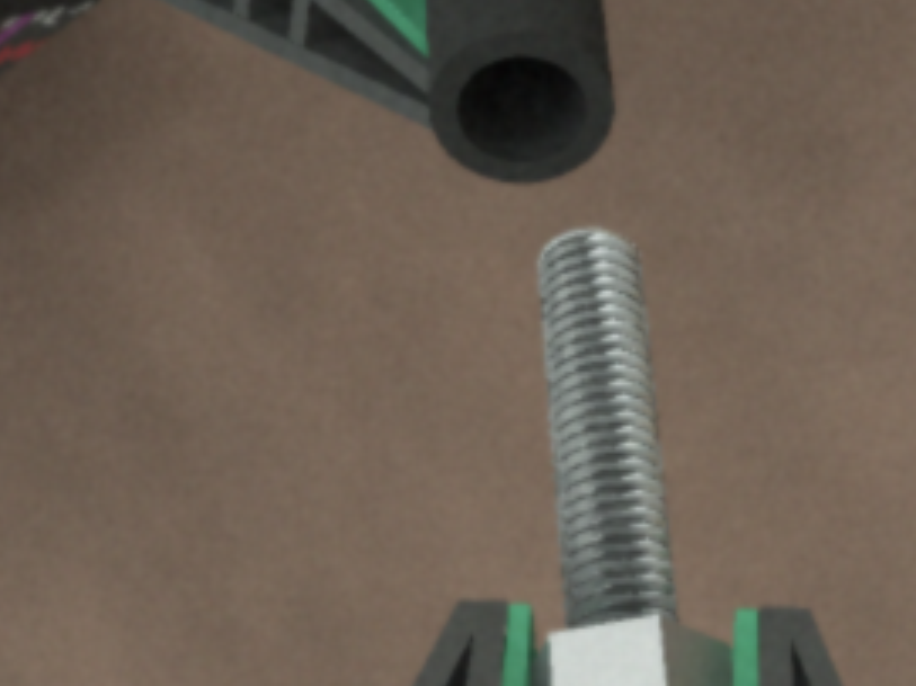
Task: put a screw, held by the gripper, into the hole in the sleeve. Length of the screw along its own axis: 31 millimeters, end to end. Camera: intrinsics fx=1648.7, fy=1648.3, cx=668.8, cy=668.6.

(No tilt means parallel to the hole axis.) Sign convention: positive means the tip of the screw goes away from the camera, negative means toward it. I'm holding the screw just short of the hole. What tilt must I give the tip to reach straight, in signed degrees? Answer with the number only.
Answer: 8
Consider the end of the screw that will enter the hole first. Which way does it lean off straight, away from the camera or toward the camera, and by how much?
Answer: Toward the camera, 8°
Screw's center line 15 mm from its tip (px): (609, 487)
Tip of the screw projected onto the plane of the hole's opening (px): (582, 189)
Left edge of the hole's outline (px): (457, 115)
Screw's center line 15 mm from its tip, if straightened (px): (608, 464)
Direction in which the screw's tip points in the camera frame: [-0.09, -0.91, 0.41]
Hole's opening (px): (522, 111)
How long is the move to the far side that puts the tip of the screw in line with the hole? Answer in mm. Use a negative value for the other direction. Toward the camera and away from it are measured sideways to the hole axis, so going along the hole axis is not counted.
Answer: -5.9
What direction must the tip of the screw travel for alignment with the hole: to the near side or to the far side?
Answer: Near side
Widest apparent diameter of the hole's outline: 130 px
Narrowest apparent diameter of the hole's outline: 106 px
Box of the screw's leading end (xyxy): [538, 226, 639, 291]
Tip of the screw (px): (589, 259)
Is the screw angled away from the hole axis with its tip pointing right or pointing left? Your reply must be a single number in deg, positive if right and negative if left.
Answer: 0
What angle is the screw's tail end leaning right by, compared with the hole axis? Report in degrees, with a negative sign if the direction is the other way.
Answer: 0
